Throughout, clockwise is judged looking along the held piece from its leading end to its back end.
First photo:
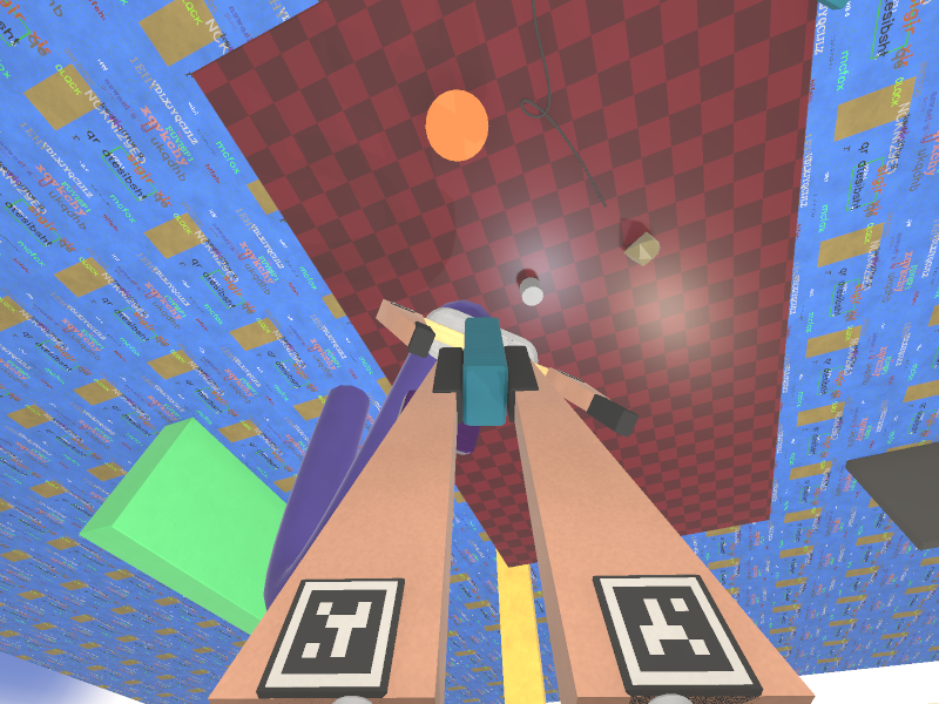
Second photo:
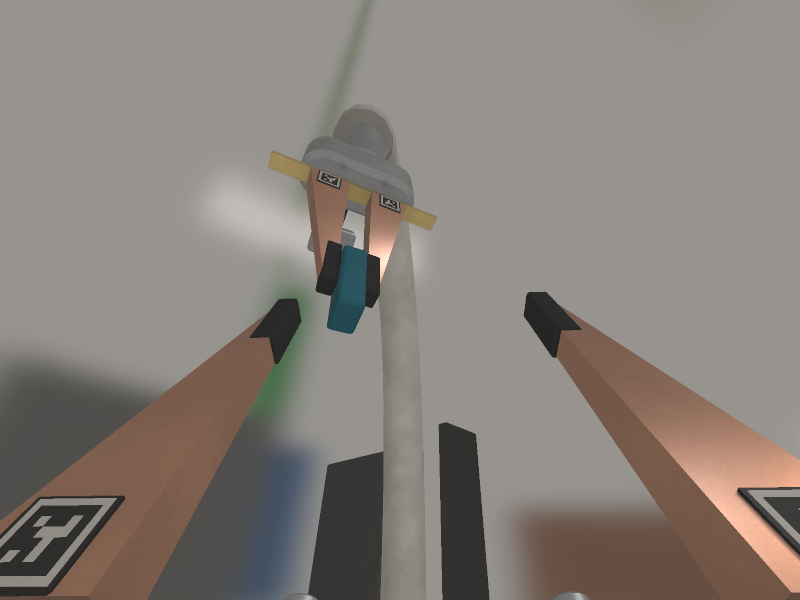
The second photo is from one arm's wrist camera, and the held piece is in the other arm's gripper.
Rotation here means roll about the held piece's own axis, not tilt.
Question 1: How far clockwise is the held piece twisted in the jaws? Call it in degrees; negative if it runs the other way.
-2
